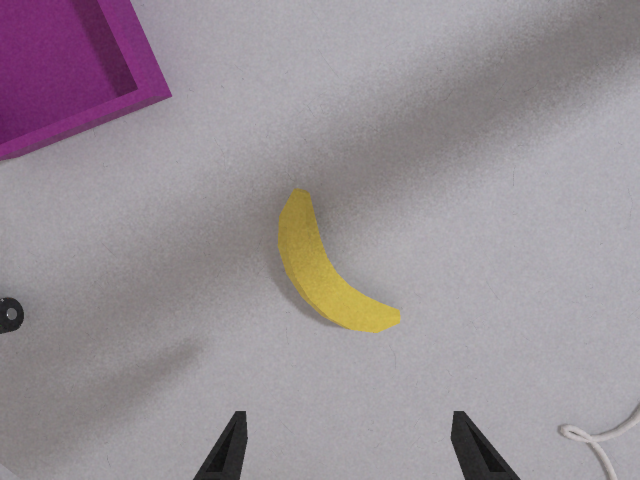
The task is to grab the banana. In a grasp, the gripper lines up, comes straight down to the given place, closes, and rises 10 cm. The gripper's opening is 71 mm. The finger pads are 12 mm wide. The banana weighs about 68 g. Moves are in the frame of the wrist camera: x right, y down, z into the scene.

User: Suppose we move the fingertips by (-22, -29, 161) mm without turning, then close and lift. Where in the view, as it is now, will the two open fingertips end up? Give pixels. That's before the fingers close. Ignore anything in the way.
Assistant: (254, 288) and (352, 288)

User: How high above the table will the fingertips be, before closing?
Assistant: 18 mm

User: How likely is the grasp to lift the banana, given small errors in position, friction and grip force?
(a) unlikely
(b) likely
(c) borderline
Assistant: a

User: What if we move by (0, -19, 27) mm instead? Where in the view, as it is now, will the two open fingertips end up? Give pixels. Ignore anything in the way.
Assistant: (258, 350) and (431, 350)

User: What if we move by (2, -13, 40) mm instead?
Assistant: (267, 355) and (428, 355)
